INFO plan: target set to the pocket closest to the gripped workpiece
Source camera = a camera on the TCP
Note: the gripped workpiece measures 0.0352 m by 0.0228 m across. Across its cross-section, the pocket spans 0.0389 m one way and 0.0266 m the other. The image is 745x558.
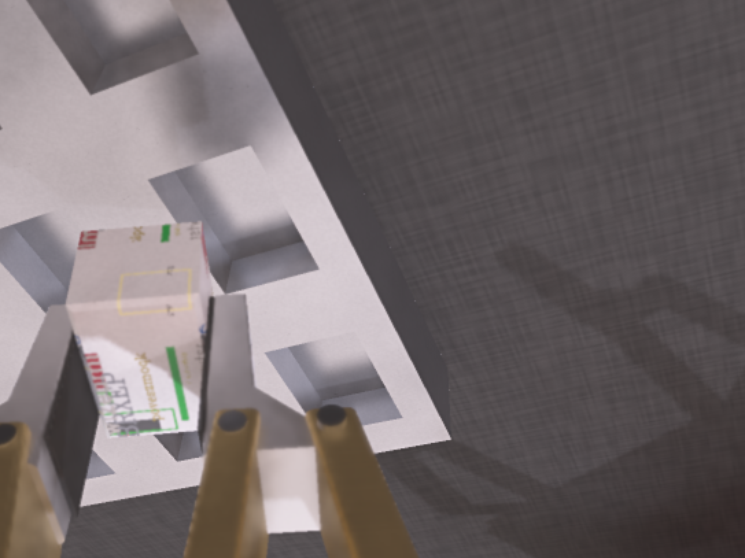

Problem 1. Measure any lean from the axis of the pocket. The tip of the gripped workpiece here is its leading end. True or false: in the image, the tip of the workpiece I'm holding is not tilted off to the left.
False
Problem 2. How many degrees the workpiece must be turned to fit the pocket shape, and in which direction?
20.8° counterclockwise
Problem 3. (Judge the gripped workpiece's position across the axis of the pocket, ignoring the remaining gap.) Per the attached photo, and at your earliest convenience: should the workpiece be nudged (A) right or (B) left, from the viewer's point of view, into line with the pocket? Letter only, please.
A
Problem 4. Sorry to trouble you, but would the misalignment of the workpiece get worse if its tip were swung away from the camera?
Yes
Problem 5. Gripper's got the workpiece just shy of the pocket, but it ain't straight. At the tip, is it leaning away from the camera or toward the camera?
Away
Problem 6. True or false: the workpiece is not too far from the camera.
True
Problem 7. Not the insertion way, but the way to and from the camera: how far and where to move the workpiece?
6.1 mm farther from the camera
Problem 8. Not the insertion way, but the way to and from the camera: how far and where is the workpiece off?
6.1 mm too close to the camera
